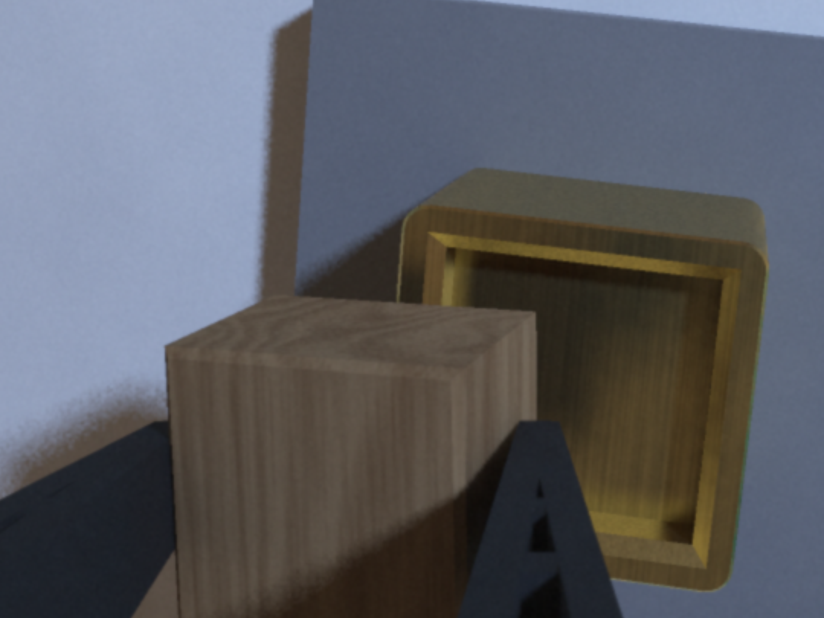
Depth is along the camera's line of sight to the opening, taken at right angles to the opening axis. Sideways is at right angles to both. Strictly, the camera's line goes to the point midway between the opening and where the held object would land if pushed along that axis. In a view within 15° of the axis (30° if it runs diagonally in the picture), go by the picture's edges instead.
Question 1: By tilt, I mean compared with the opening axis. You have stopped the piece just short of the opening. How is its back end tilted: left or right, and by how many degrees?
Left, 8°

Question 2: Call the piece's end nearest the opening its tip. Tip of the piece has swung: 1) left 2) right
2

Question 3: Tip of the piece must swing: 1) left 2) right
1

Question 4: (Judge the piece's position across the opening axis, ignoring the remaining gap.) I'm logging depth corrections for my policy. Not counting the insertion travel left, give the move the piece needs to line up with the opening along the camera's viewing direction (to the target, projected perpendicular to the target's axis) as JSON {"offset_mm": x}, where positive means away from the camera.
{"offset_mm": -9.3}

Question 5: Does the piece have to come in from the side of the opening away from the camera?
Yes

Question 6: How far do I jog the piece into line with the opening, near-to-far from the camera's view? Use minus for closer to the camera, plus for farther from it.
-9.3 mm

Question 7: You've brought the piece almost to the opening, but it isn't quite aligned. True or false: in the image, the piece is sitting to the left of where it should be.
True

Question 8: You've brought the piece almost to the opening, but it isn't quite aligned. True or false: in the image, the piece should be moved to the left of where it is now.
False

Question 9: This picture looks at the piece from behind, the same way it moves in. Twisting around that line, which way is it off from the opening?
Counterclockwise.

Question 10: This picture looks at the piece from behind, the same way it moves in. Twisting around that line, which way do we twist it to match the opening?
Clockwise.

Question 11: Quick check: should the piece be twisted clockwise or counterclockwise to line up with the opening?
clockwise
